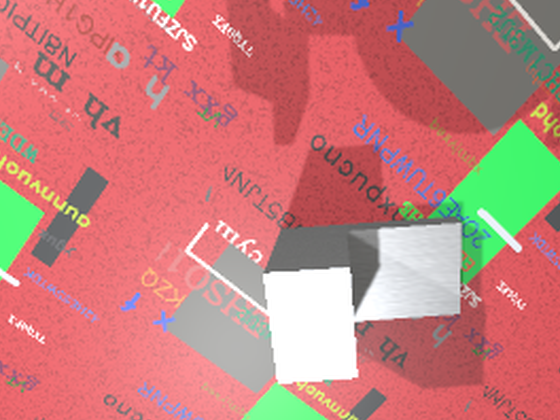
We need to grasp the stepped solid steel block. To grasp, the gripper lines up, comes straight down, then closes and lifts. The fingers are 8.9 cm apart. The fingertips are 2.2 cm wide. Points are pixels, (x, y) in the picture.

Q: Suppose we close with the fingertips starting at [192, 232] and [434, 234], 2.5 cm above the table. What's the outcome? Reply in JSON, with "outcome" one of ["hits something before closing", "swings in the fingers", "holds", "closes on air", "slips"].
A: {"outcome": "holds"}
